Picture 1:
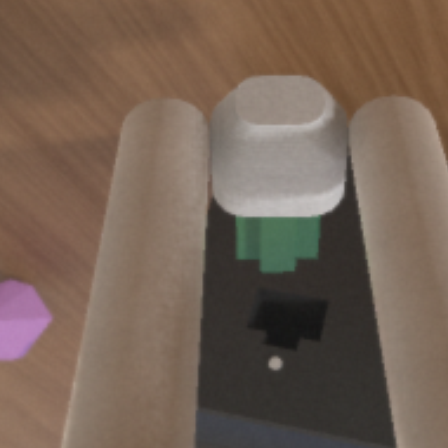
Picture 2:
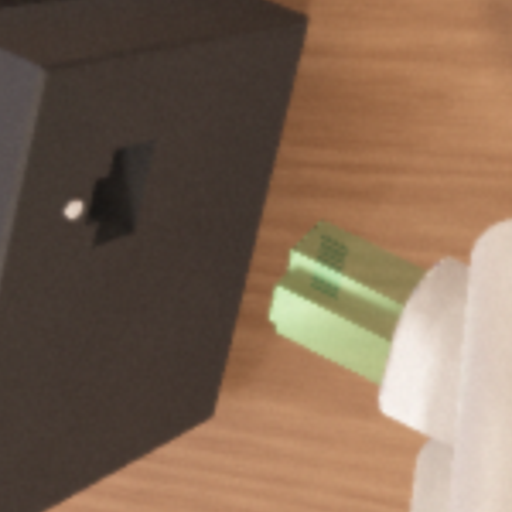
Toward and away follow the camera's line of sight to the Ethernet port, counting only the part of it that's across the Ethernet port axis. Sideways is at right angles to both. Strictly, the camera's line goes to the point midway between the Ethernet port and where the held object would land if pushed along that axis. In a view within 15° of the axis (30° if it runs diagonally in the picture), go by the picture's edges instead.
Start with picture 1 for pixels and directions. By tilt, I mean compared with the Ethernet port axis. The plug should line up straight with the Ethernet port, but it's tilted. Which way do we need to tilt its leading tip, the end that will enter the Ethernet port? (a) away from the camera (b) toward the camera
a

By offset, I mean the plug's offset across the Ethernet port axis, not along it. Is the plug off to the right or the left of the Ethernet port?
It's off to the right.

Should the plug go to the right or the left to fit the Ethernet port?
It should go to the left.

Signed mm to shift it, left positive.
0.9 mm

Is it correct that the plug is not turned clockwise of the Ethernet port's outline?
Yes

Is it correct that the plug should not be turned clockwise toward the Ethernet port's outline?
No

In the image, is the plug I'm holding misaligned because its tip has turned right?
No

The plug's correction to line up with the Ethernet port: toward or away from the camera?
Toward
